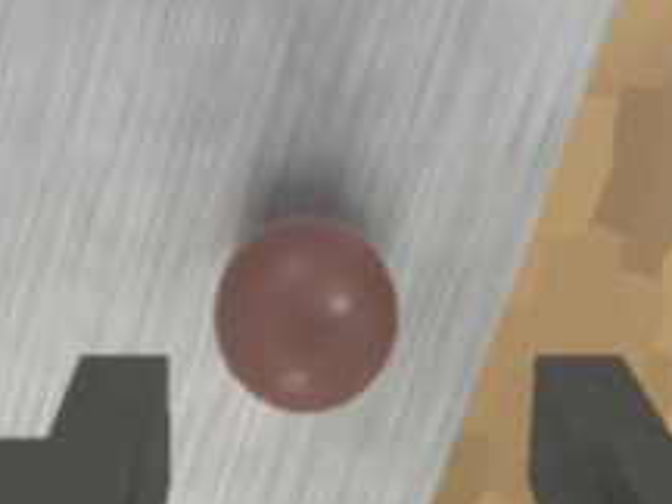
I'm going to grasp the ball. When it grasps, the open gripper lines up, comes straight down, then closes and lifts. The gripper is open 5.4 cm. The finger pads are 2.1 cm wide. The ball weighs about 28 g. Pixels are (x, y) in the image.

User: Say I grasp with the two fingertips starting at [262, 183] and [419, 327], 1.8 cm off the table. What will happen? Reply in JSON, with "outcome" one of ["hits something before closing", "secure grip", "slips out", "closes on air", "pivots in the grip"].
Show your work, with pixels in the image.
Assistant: Way in: clear.
The fingers overlap it by 2.6 cm from their tips.
Width at the pads: 4.3 cm
Once gripped, the pads press on it about 10° from head-on.
Weight: about 28 g
Center of mass: [306, 311], 1.4 cm horizontally from the middle of where it's gripped
The pads can hold that.
Answer: {"outcome": "secure grip"}
